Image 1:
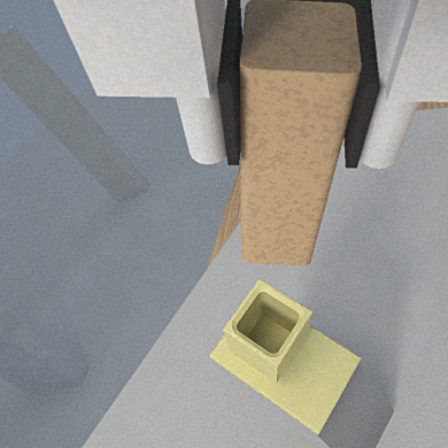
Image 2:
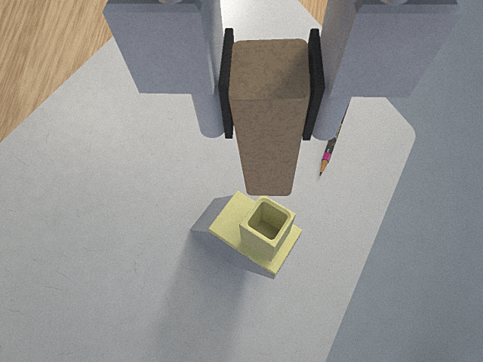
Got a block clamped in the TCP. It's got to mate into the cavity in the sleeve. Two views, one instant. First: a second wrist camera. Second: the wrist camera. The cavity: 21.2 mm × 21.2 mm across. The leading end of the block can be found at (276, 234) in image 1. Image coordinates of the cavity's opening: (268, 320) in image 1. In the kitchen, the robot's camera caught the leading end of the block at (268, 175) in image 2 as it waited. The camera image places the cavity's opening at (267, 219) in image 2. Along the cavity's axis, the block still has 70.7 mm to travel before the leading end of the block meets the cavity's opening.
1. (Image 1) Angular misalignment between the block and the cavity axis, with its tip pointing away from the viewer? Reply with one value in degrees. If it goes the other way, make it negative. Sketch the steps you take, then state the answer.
Tip at (276, 234)
50 mm back along its center line: (292, 107)
If it were straight, that would be at (280, 121)
The difference has a component of 14.6 px away from the viewer
At about 3.77 px/mm, that's 14.6 / 3.77 = 3.9 mm
Its back end leans asin(3.9 / 50) = 4° that way, so its tip points toward the viewer
Final answer: -4

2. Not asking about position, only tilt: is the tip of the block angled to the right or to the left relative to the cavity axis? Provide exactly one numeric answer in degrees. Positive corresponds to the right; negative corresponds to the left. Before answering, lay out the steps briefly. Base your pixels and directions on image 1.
Tip at (276, 234)
50 mm back along its center line: (292, 107)
If it were straight, that would be at (280, 121)
The difference has a component of 11.8 px to the right
At about 4.93 px/mm, that's 11.8 / 4.93 = 2.4 mm
Its back end leans asin(2.4 / 50) = 3° that way, so its tip points to the left
Final answer: -3

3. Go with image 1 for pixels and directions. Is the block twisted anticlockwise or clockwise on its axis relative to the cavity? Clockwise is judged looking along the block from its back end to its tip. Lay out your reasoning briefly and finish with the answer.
Across its tip, its midline runs from (242, 232) to (310, 236)
Matched to the cavity, that would run from (248, 218) to (306, 251)
So it's rolled about 31° anticlockwise
Final answer: anticlockwise

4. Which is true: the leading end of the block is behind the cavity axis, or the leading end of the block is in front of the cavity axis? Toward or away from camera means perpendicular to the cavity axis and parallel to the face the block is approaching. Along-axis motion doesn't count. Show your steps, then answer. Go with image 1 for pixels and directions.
Image 1: tip at (276, 234), cavity at (268, 320)
Image 2: tip at (268, 175), cavity at (267, 219)
Let g be the gap along the axis, d the offset away from image 1's camera, and s the offset to the right in image 1
s ≈ 2.7 mm
In image 1 it looks 24.9 mm out along the axis: 0.28 g + 0.96 d - 0.02 s = 24.9
In image 2 it looks 19.8 mm out along the axis: 0.35 g - 0.93 d - 0.12 s = 19.8
Solving: g = 71.3 mm, d = 5.2 mm
Final answer: behind

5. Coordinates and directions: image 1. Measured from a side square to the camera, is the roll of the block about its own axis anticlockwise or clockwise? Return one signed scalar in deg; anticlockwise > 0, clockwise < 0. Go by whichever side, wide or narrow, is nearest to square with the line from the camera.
4
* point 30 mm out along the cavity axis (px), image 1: (267, 296)
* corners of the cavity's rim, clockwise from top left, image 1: (261, 287), (302, 313), (275, 355), (233, 327)
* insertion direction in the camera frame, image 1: [0.03, 0.47, 0.88]
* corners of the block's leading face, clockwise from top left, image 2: (247, 155), (290, 155), (291, 196), (246, 195)
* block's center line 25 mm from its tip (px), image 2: (269, 148)
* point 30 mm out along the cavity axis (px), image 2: (270, 201)
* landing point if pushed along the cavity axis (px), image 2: (263, 226)
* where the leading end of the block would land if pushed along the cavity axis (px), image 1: (274, 309)
